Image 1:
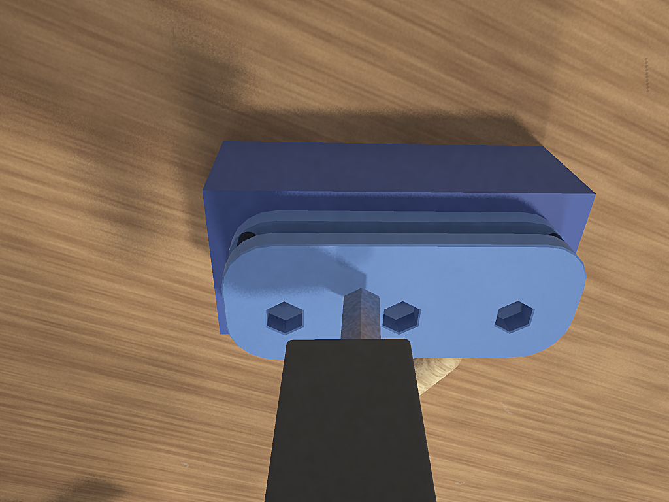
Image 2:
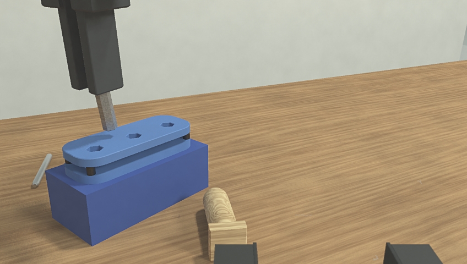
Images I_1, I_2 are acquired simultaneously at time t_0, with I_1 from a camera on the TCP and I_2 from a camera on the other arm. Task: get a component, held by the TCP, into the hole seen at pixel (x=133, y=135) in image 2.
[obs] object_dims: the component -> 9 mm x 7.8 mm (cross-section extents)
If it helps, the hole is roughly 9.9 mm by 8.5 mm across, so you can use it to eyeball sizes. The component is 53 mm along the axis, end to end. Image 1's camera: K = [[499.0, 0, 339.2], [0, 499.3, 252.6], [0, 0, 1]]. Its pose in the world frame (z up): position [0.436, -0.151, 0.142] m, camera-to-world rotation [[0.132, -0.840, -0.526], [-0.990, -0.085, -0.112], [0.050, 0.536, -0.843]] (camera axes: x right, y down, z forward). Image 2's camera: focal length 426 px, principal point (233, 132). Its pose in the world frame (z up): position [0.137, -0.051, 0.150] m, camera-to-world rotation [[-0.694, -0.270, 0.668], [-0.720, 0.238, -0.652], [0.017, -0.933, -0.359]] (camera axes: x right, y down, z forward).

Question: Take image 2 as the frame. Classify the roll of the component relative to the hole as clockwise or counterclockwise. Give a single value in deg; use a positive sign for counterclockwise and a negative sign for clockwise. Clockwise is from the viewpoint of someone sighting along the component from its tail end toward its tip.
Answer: 3
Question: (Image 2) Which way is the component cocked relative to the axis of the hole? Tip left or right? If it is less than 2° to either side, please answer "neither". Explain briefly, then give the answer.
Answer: Tip at (110, 128)
20 mm back along its center line: (103, 98)
If it were straight, that would be at (107, 98)
The difference has a component of 4.1 px left
At about 1.71 px/mm, that's 4.1 / 1.71 = 2.4 mm
Its tail end leans asin(2.4 / 20) = 7° that way, so its tip points right
Answer: right
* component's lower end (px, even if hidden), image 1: (361, 303)
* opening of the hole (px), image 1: (401, 318)
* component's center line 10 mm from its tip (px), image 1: (360, 331)
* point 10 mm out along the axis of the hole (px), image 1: (407, 346)
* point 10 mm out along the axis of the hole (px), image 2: (132, 120)
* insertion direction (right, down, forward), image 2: [-0.02, 0.93, 0.36]
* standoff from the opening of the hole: 5.2 mm
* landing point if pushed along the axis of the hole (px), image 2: (111, 136)
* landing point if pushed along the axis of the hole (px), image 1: (359, 289)
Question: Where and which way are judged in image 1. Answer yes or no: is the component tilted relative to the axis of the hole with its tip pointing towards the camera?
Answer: no
